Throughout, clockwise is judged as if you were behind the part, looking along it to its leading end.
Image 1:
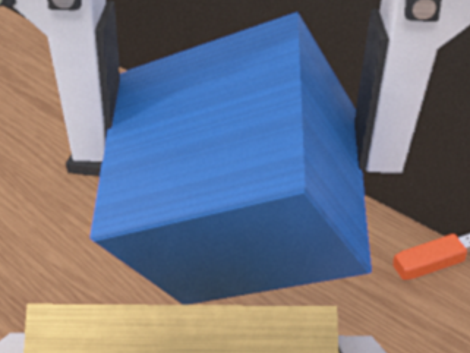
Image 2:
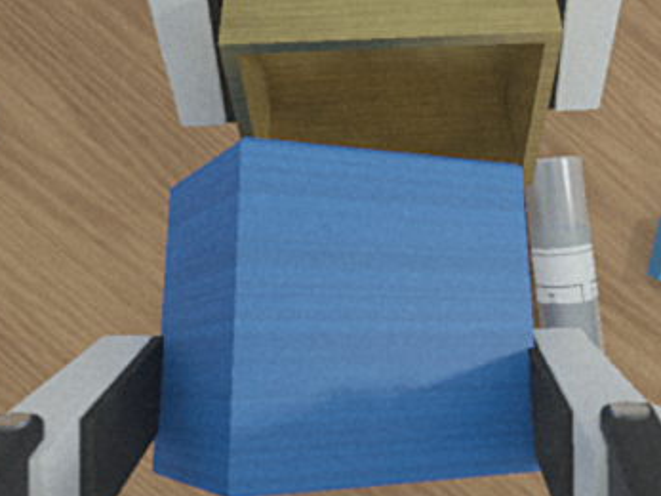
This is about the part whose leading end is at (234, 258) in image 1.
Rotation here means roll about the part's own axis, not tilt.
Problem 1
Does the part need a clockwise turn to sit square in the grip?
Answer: no

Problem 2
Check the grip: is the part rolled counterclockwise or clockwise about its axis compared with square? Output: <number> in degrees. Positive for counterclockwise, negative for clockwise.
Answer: -28
